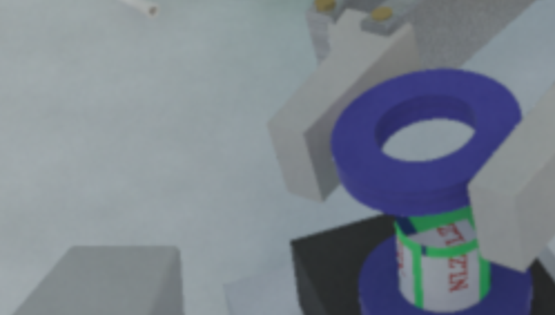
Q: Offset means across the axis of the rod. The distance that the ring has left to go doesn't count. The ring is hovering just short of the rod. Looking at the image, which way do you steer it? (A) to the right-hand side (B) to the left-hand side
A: A
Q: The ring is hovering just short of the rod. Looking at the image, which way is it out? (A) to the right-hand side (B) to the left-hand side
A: B
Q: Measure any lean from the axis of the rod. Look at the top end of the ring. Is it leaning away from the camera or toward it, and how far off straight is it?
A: Toward the camera, 3 degrees
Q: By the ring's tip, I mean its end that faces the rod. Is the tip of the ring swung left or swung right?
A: It's swung right.
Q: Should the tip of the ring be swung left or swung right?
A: It should be swung left.
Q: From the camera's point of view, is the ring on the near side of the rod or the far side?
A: The near side.
